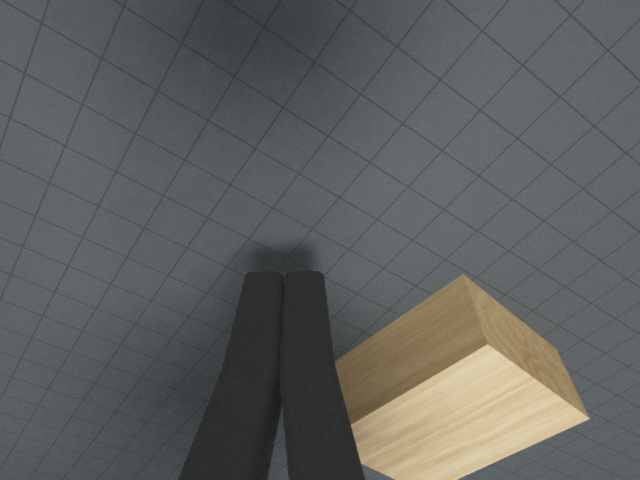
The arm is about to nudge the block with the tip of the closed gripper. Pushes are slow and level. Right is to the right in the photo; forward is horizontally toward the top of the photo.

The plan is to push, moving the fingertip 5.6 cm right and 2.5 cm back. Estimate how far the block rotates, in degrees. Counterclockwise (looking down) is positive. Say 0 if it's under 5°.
-30
